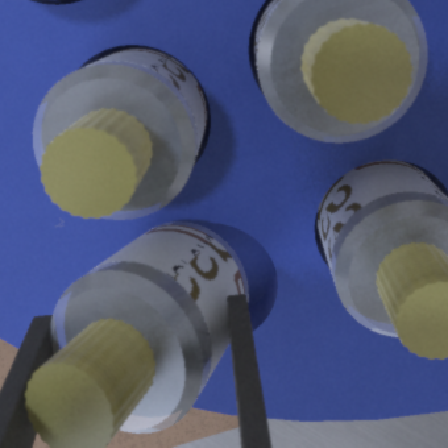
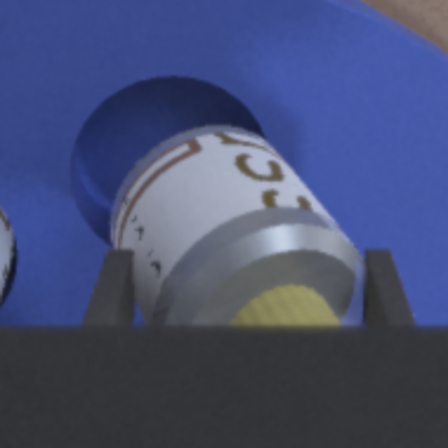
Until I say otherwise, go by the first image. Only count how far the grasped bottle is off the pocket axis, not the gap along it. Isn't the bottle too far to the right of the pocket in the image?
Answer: No
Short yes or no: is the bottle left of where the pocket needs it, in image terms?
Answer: Yes
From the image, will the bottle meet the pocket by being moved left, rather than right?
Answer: No
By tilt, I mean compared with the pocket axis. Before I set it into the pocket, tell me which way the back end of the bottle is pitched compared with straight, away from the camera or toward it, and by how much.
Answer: Toward the camera by 4.5°
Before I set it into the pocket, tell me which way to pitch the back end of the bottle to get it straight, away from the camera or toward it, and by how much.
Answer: Away from the camera by 4.5°
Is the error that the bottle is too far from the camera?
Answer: No
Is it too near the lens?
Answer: Yes
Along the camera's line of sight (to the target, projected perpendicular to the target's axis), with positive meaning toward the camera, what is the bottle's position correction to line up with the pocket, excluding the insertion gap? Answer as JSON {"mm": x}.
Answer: {"mm": -3}
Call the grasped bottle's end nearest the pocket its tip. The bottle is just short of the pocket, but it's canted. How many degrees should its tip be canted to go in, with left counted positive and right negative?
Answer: +17.1°
